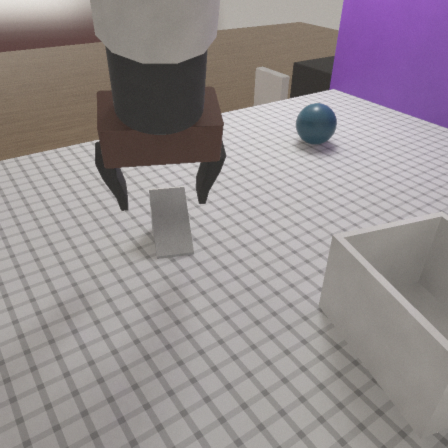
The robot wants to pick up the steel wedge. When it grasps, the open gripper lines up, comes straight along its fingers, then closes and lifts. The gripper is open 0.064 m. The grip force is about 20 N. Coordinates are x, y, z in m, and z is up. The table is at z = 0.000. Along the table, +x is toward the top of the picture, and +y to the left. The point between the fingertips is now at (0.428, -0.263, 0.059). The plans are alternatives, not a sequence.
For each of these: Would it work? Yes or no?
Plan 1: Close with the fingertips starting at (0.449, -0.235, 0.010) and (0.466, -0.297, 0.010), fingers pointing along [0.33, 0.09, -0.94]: Yes
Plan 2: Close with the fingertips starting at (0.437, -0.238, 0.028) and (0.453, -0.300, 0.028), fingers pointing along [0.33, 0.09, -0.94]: Yes
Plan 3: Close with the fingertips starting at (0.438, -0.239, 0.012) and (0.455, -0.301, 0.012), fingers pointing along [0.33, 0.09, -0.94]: Yes
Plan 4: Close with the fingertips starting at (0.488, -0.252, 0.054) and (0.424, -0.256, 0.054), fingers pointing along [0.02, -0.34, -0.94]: No
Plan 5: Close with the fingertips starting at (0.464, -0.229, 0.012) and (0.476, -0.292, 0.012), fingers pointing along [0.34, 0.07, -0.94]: Yes
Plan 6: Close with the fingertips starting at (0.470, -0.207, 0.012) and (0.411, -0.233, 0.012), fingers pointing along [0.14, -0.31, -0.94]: No
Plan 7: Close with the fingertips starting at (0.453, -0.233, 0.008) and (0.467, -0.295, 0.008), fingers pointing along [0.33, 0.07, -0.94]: Yes
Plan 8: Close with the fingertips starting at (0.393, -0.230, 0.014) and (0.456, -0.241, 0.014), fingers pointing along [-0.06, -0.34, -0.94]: No
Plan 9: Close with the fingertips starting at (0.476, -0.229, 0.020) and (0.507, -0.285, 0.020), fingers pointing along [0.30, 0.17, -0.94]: No
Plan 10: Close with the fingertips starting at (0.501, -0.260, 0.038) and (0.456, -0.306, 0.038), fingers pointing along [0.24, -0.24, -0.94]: No
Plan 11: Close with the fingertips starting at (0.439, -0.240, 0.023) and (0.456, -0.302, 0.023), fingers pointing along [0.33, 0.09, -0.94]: Yes
